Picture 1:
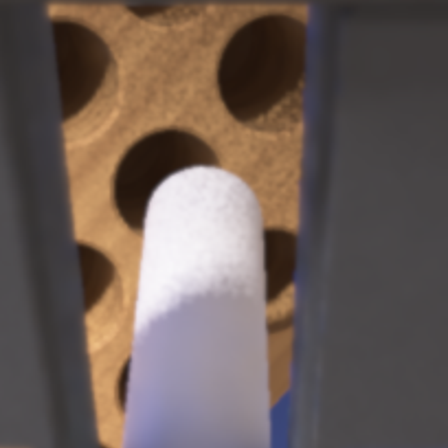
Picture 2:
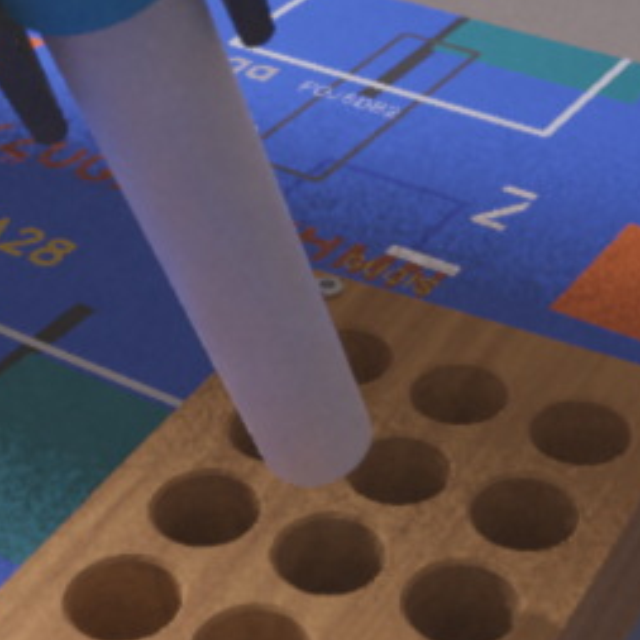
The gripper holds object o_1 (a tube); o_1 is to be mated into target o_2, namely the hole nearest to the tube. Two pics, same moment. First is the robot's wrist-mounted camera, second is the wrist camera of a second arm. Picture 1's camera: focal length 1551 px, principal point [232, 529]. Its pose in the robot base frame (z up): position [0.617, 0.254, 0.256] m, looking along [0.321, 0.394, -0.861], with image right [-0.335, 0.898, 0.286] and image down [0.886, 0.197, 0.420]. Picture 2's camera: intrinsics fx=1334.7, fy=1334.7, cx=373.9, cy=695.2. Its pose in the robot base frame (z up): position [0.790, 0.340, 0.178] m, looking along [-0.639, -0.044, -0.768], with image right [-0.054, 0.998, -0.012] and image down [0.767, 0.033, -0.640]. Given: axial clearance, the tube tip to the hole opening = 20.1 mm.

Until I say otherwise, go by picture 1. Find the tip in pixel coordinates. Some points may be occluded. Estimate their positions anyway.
[204, 218]

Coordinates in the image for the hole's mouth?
[170, 188]

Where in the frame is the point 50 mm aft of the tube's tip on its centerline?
[197, 416]

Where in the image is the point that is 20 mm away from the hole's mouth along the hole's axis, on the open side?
[208, 223]

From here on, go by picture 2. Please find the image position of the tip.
[319, 443]

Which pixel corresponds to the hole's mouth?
[330, 552]

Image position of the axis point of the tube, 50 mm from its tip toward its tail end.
[190, 161]

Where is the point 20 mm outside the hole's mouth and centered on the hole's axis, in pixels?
[324, 446]

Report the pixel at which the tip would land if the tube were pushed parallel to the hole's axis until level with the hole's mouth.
[325, 550]

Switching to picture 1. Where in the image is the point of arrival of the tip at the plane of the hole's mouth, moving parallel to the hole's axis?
[166, 184]

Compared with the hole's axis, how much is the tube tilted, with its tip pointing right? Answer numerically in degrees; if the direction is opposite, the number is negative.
16

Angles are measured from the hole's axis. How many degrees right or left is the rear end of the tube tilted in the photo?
16° left.

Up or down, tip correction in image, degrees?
Down 10°

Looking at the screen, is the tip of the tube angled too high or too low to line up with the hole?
Too high

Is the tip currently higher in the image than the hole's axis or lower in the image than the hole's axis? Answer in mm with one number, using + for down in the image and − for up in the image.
-0.7

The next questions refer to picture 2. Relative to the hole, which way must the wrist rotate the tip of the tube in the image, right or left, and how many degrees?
Left, 13 degrees

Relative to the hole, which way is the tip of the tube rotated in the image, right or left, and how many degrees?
Right, 13 degrees
